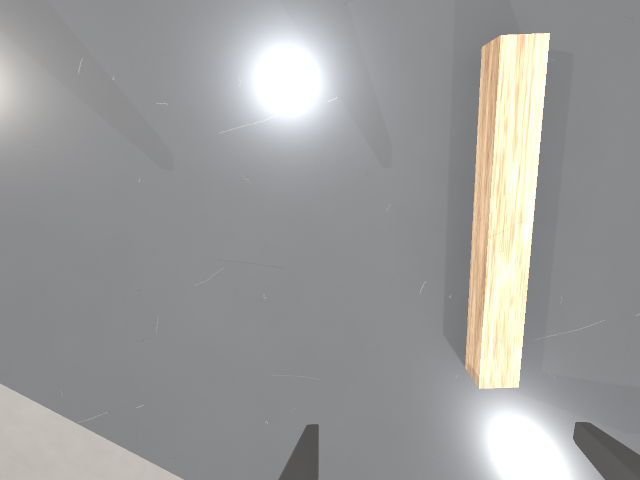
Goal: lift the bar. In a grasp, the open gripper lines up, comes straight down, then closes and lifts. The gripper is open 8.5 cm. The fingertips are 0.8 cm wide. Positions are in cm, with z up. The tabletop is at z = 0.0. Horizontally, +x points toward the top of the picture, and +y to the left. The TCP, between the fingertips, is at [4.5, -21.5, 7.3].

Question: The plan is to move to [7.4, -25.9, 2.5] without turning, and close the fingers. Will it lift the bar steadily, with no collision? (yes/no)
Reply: no
